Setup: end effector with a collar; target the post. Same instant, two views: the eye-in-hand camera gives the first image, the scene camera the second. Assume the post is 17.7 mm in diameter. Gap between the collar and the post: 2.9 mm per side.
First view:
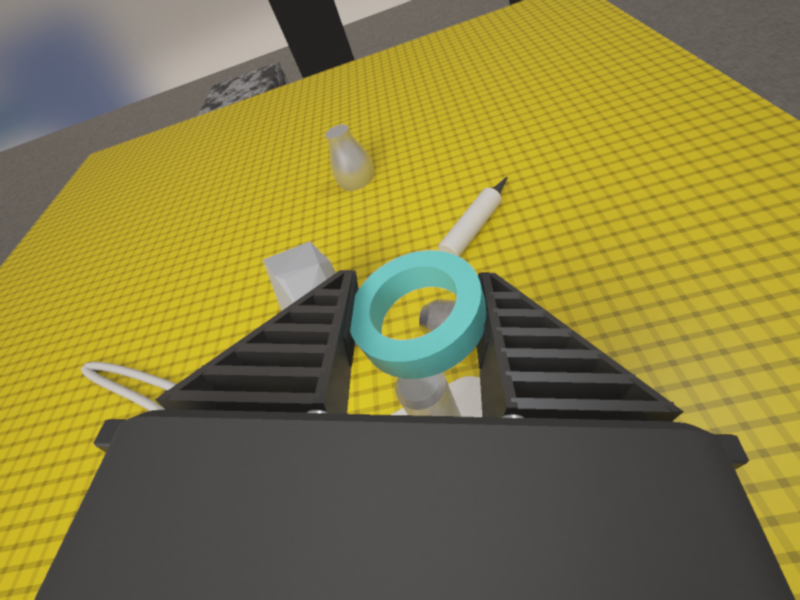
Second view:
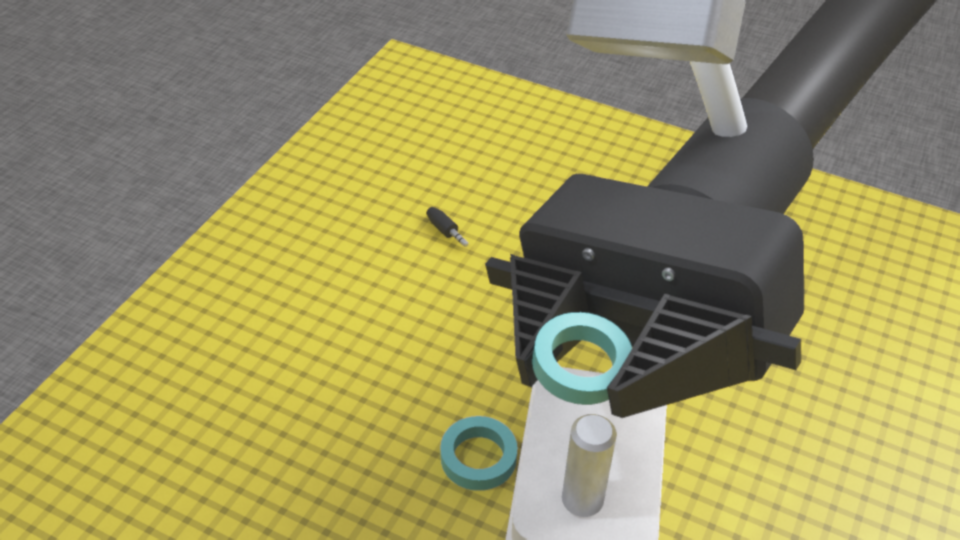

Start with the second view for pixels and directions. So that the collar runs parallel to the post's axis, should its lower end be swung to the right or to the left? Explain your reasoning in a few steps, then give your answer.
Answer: Lower end at (580, 365)
10 mm back along its center line: (584, 348)
If it were straight, that would be at (583, 347)
The difference has a component of 1.6 px to the right
At about 2.81 px/mm, that's 1.6 / 2.81 = 0.6 mm
Its top leans asin(0.6 / 10) = 3° that way, so its lower end points to the left
=> right

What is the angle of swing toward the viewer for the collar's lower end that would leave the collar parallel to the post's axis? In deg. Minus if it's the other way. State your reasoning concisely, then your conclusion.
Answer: Lower end at (580, 365)
10 mm back along its center line: (584, 348)
If it were straight, that would be at (583, 347)
The difference has a component of 0.5 px toward the viewer
At about 2.13 px/mm, that's 0.5 / 2.13 = 0.2 mm
Its top leans asin(0.2 / 10) = 1° that way, so its lower end points away from the viewer
=> 1

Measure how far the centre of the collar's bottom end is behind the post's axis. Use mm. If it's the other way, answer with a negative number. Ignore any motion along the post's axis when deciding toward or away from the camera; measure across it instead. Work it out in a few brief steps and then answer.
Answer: The second view: lower end at (580, 365), post at (594, 429)
The first view: lower end at (422, 320), post at (418, 382)
Let g be the gap along the axis, d the offset away from the second view's camera, and s the offset to the right in the second view
s ≈ -8.6 mm
In the second view it looks 21.9 mm out along the axis: 0.59 g + 0.81 d + 0.01 s = 21.9
In the first view it looks 14.0 mm out along the axis: 0.52 g - 0.85 d + 0.02 s = 14.0
Solving: g = 32.7 mm, d = 3.3 mm
=> 3.3

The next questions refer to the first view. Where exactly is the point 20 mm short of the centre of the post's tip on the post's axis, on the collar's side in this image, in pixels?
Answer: (402, 350)

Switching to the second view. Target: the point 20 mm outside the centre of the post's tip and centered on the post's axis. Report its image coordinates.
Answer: (599, 397)

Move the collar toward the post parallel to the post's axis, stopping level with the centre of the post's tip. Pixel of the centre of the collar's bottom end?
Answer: (573, 418)

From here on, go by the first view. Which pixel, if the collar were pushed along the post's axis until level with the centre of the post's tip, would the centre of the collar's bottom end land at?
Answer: (446, 378)

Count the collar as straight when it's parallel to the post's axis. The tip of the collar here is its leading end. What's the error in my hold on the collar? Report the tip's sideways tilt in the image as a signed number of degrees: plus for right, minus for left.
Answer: 3°

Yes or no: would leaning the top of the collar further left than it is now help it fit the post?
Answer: no
